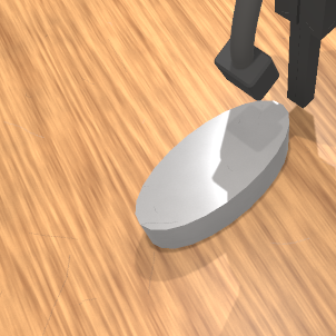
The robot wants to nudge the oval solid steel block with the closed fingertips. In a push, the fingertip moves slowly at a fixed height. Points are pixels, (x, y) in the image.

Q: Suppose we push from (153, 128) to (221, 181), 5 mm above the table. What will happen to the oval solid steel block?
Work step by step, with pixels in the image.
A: In the image, it goes mostly right.
The center of mass is at (218, 173). Projected to the push's height, it's at (220, 181).
The push's line passes through the center of mass.
Pushing right, through the center of mass, slides it with almost no turn.
Answer: It slides along with almost no turn.
